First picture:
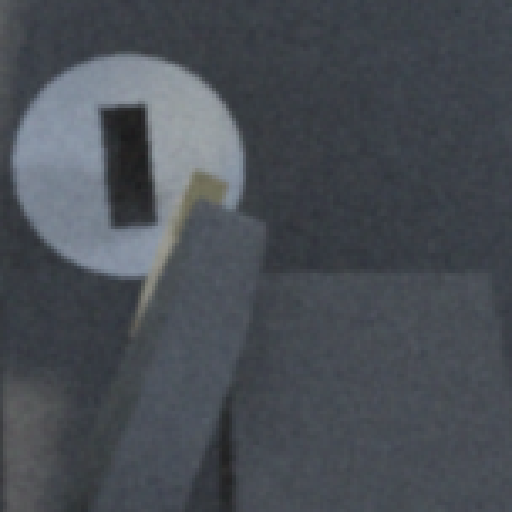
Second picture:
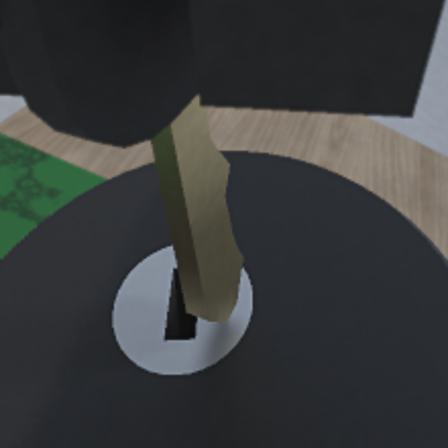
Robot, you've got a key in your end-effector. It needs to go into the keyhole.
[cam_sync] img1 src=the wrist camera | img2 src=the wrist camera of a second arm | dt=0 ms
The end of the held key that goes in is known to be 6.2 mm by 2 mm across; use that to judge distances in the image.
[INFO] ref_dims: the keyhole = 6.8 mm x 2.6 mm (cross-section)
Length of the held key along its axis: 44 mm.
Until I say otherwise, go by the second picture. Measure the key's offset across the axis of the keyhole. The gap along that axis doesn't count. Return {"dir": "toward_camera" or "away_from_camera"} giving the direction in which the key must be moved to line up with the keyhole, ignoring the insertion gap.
{"dir": "away_from_camera"}
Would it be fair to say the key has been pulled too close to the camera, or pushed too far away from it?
pulled
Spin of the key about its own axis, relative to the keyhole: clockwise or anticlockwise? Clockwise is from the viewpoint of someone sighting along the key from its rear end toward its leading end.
clockwise
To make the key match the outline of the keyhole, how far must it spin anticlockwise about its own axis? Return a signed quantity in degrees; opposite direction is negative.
27
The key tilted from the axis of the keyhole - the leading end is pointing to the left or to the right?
right
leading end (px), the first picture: (195, 203)
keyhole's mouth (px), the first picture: (128, 166)
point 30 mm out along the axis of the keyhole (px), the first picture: (99, 395)
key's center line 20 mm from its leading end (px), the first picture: (156, 357)
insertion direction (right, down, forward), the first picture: [0.06, -0.16, 0.98]
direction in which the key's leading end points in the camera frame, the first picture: [0.13, -0.18, 0.97]
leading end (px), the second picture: (221, 308)
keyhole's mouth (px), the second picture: (183, 301)
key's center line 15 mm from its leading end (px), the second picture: (196, 166)
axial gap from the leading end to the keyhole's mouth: 1.4 mm
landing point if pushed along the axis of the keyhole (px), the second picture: (222, 319)
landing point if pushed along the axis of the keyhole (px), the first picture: (196, 194)
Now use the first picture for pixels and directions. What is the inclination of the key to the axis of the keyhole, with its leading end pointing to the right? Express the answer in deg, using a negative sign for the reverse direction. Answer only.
4
